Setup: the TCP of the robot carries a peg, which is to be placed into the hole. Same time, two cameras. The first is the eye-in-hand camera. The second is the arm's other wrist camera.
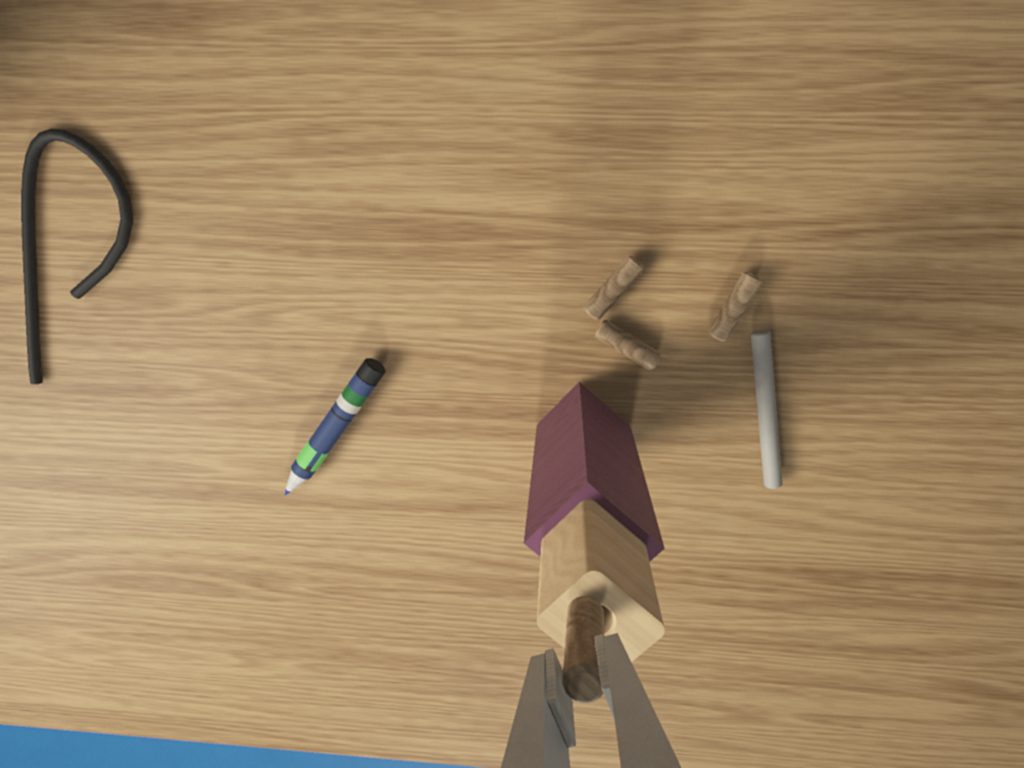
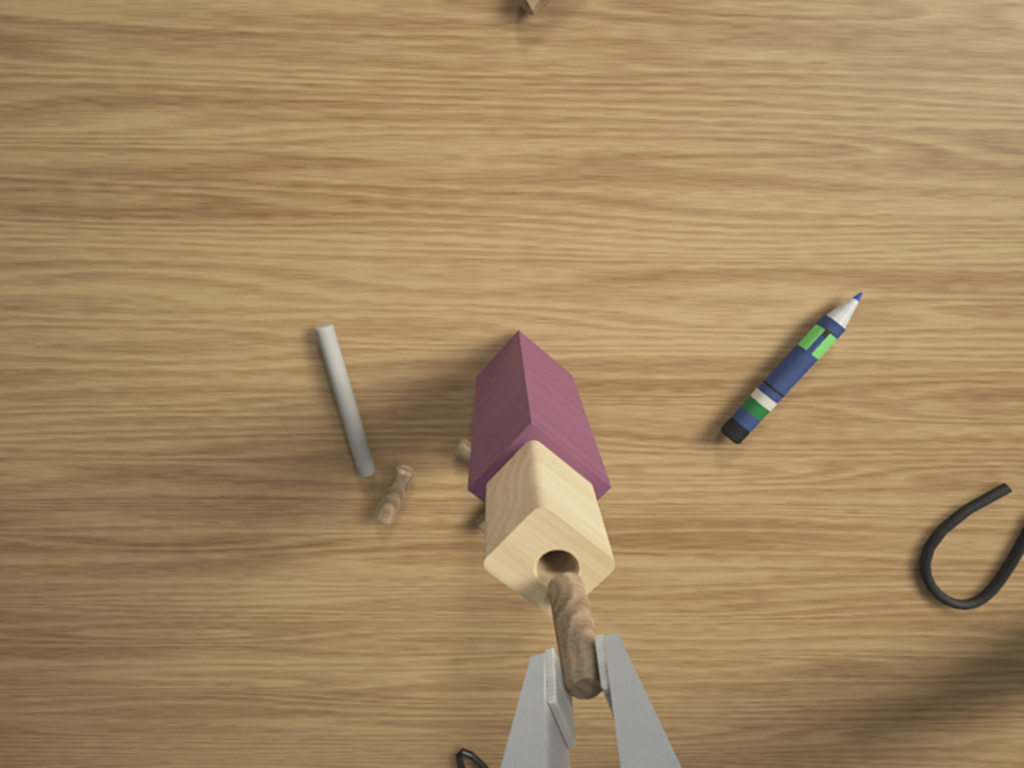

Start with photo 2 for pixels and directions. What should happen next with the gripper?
Swing the peg's rear end 7° toward the viewer, pivoting on its leading end. Shift the peg 2 mm to the left and 4 mm toward the viewer. Then slide it straight in.
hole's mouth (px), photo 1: [593, 621]
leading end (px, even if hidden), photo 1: [585, 609]
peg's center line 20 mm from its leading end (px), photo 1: [584, 652]
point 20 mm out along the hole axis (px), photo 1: [597, 673]
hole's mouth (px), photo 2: [556, 568]
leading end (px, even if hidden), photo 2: [565, 582]
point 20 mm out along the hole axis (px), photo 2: [563, 619]
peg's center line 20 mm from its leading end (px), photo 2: [577, 641]
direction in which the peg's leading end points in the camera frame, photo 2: [-0.06, -0.44, 0.90]
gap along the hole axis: 1 mm
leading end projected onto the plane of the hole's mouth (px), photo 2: [565, 581]
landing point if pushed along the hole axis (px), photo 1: [585, 608]
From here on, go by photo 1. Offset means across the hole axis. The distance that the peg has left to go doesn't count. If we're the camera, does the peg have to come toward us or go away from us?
away from us
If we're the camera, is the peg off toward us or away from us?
toward us
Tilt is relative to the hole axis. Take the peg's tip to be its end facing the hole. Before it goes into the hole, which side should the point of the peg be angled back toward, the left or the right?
It should be angled back toward the left.
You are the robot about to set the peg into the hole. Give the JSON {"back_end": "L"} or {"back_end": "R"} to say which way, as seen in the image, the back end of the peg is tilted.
{"back_end": "L"}
